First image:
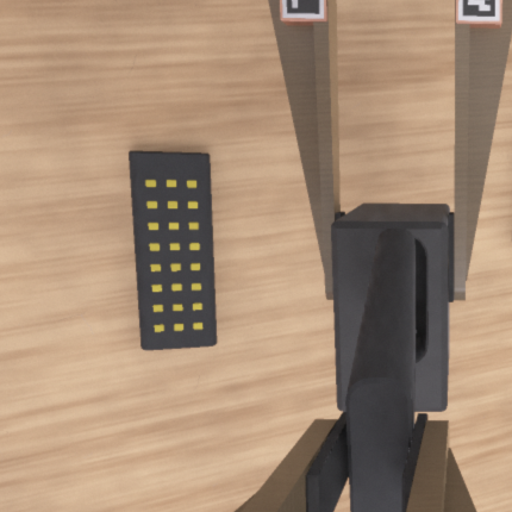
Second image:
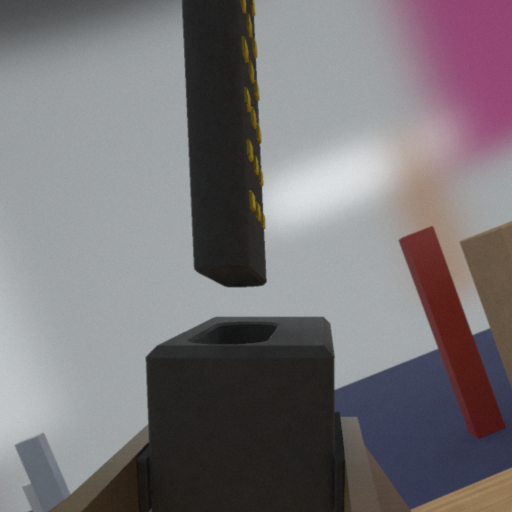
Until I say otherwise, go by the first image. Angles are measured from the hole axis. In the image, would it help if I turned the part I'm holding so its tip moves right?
Yes

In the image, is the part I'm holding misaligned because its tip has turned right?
No

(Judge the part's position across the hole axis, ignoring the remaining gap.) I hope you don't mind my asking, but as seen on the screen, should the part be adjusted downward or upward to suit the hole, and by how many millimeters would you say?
Downward, 8 mm

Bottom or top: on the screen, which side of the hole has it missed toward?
top

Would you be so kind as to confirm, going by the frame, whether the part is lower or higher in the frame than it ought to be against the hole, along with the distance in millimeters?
Higher, 8 mm

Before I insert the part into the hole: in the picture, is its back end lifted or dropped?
Dropped

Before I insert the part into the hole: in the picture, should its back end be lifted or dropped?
Lifted

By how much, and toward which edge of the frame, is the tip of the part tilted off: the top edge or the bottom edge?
8° toward the top edge
